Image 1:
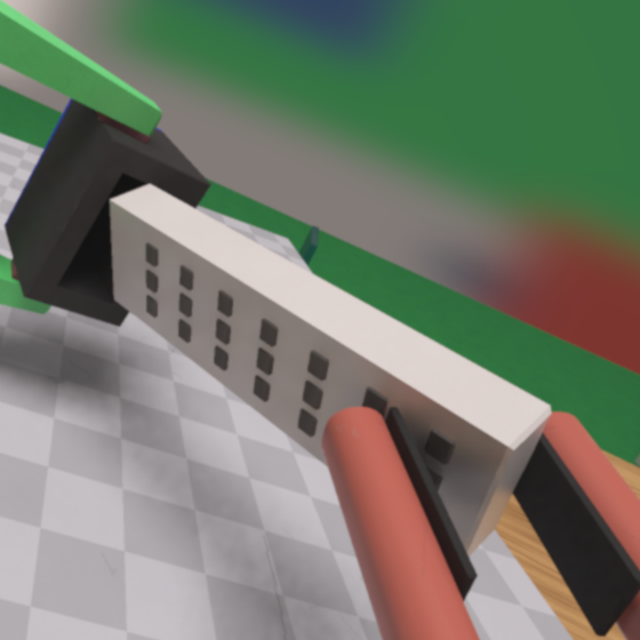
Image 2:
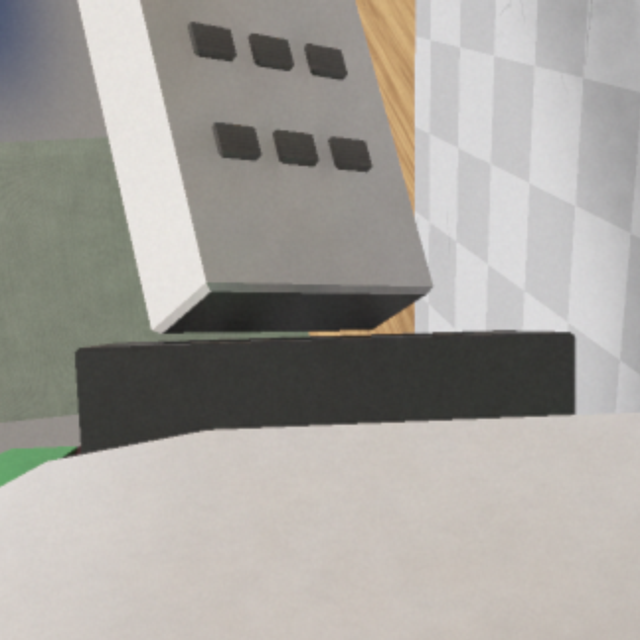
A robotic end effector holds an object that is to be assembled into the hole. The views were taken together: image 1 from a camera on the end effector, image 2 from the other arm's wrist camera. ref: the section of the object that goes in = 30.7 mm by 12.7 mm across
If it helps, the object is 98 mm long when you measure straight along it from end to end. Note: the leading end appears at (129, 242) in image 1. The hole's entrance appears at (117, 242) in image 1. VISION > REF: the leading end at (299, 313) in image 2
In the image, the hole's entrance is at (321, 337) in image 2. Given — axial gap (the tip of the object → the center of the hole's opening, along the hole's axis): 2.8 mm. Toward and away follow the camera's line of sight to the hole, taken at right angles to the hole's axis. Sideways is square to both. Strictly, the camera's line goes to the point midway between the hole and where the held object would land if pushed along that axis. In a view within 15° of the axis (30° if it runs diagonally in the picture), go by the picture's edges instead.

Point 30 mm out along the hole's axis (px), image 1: (152, 306)
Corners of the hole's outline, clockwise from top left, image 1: (122, 172), (178, 197), (112, 303), (56, 285)
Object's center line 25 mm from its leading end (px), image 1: (194, 285)
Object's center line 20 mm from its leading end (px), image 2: (259, 153)
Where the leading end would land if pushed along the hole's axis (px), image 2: (300, 338)
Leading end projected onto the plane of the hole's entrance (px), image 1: (126, 237)
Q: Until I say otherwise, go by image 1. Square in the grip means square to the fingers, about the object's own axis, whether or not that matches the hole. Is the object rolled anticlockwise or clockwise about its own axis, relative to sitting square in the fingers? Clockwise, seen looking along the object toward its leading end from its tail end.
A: Anticlockwise
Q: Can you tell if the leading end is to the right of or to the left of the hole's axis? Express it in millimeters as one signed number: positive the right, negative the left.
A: 2.9
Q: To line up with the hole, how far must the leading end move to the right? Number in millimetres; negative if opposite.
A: -2.9
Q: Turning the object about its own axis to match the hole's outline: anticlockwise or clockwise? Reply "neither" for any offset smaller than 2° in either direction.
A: Clockwise
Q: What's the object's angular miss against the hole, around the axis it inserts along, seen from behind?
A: 33 degrees counterclockwise
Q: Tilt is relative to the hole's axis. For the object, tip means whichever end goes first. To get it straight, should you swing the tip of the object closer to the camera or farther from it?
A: farther
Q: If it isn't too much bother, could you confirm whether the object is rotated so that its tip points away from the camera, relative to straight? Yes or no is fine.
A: No
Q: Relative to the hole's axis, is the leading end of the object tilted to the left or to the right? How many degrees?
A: 19° left
